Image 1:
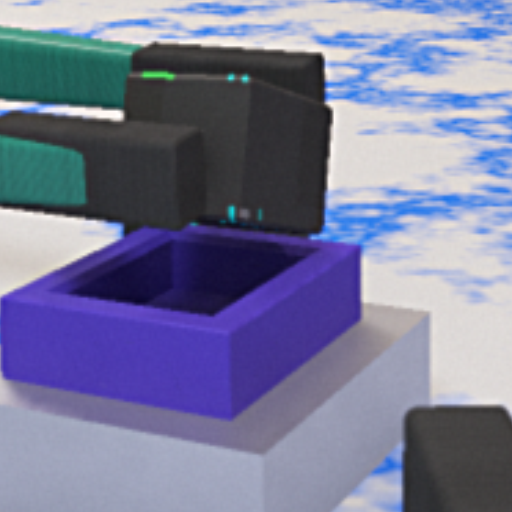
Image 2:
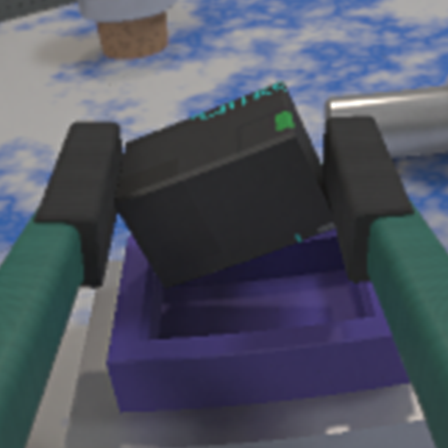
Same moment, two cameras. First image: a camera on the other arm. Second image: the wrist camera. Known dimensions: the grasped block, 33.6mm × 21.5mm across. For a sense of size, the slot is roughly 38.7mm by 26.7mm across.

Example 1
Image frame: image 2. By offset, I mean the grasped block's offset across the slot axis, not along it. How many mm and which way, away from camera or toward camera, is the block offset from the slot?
6.2 mm away from the camera.

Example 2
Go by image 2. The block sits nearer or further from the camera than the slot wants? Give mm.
Further, 6.2 mm.

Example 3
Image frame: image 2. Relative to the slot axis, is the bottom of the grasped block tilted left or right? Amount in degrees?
17.2° right

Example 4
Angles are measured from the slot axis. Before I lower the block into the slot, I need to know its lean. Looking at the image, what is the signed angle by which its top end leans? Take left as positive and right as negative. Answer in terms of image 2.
17.2°

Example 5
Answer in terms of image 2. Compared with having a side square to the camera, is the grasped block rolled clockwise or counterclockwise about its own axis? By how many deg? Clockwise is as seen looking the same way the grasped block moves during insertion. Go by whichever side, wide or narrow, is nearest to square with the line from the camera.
13.3° clockwise

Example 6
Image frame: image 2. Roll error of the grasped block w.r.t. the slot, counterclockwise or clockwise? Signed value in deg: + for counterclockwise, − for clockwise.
0.0

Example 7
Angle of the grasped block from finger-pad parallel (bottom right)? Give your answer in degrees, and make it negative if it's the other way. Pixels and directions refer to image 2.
22.8

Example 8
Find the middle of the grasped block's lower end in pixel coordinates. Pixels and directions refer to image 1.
(221, 224)

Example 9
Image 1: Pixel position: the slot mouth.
(188, 268)

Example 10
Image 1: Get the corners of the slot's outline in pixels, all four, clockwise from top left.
(56, 290), (171, 232), (310, 249), (208, 312)

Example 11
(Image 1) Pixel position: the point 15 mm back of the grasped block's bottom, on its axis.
(230, 131)

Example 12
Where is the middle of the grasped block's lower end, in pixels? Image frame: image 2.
(248, 228)

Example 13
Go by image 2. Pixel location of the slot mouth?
(253, 281)

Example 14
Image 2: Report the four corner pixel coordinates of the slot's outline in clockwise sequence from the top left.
(155, 250), (345, 230), (366, 312), (146, 335)

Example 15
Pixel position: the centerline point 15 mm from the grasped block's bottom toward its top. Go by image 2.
(216, 168)

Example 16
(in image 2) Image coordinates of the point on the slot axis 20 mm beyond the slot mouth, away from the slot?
(242, 193)

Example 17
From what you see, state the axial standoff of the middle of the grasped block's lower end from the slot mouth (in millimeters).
8.2

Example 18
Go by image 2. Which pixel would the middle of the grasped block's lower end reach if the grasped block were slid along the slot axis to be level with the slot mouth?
(253, 261)

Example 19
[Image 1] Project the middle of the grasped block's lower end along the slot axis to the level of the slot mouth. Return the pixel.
(222, 273)
